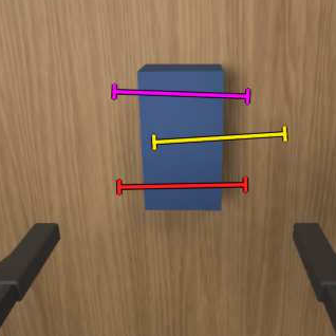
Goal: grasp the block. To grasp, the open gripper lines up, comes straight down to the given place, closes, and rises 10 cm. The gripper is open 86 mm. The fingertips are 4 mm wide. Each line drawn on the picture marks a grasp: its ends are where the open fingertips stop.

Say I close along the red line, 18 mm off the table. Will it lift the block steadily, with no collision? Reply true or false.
true
